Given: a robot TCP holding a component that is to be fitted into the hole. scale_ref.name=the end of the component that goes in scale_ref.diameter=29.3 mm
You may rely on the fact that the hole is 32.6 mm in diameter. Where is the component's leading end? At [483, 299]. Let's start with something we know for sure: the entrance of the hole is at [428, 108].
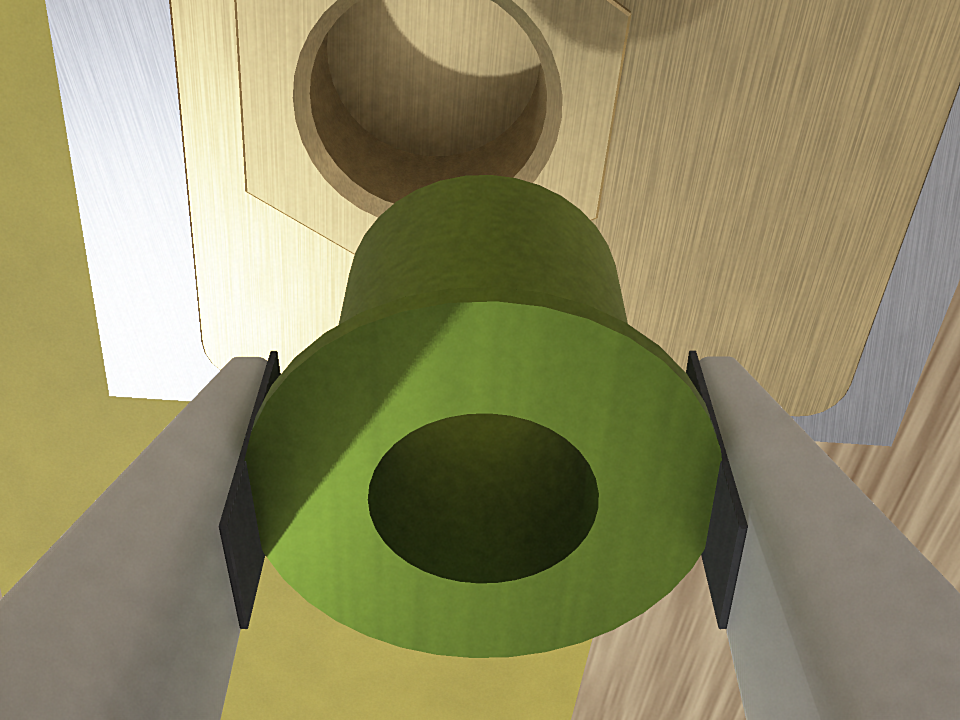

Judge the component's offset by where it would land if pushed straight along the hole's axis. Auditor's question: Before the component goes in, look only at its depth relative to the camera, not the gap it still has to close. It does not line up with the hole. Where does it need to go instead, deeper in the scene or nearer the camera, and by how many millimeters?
Nearer the camera, 5.5 mm
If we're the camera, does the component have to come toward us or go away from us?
toward us
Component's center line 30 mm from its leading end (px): [483, 487]
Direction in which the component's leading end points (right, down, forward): [0.00, -0.58, 0.81]
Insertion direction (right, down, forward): [0.00, -0.58, 0.81]
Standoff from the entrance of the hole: 39.3 mm
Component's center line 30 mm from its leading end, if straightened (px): [483, 487]
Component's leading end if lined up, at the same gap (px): [411, 250]
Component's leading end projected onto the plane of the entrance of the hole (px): [483, 150]
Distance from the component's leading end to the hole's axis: 9.7 mm
